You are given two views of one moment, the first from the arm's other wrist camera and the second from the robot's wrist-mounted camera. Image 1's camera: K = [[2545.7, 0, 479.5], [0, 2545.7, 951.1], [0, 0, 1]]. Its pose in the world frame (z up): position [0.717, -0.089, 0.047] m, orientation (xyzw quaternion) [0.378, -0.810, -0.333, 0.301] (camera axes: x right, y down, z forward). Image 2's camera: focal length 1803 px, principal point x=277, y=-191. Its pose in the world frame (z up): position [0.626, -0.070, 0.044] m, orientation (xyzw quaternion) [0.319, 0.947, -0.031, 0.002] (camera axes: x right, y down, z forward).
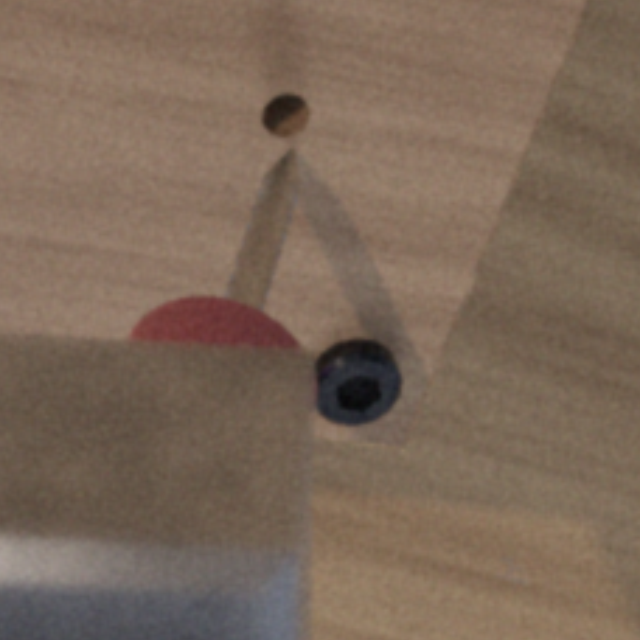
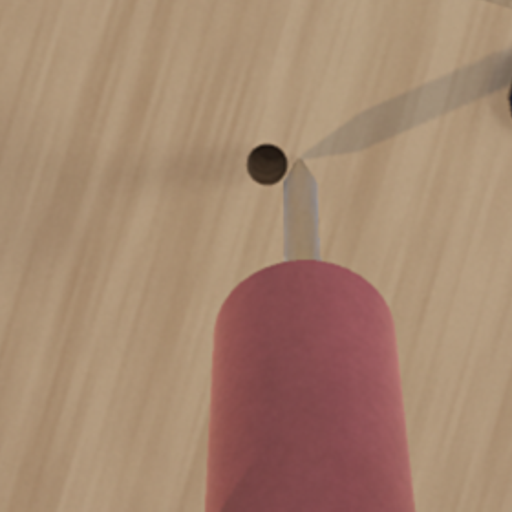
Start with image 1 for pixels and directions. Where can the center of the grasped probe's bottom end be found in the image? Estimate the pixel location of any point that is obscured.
x=292, y=150

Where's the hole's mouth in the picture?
x=286, y=115

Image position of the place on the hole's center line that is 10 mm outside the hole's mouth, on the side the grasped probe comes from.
x=322, y=224

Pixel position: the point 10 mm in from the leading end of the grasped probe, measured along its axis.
x=257, y=261

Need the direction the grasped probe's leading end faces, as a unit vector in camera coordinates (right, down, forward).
[0.14, -0.78, 0.61]

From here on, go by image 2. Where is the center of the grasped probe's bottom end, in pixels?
x=299, y=159

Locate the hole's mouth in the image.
x=267, y=164

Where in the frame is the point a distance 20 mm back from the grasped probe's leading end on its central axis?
x=304, y=345

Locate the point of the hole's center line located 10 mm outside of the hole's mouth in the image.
x=262, y=187

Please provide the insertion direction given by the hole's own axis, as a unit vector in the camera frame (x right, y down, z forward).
[0.02, 0.06, 1.00]

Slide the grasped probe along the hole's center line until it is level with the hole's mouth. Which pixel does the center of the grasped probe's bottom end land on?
x=299, y=159

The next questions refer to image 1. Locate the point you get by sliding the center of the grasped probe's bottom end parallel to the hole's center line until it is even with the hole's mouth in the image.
x=291, y=148

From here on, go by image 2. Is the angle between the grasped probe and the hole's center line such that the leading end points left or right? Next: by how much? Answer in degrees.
1° left

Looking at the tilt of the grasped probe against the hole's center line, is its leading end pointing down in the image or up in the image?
Up

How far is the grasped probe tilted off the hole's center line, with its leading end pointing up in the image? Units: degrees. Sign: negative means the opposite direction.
22

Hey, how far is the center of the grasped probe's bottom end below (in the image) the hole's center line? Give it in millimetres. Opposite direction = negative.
-0.3

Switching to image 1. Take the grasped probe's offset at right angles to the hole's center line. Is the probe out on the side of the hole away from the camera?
Yes

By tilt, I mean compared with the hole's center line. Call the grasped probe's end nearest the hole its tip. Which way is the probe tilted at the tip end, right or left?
Right

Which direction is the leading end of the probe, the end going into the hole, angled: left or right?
right
